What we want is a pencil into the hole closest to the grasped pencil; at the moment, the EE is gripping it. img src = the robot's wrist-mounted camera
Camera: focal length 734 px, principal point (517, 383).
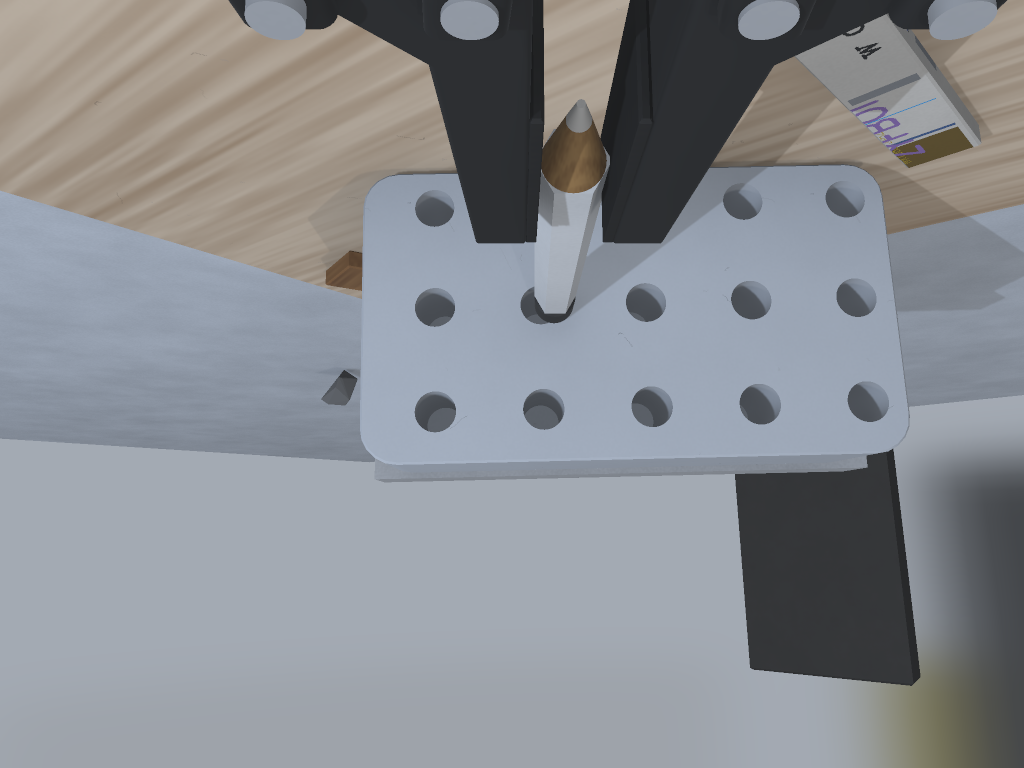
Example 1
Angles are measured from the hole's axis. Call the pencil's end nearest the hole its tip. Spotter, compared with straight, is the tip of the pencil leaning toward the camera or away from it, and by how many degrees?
Away from the camera, 6°

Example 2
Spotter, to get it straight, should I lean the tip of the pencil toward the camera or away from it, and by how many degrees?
Toward the camera, 6°

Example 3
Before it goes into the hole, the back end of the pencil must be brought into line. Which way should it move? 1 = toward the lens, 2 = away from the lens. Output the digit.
2

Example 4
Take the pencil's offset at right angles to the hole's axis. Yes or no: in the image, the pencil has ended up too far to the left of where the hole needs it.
No
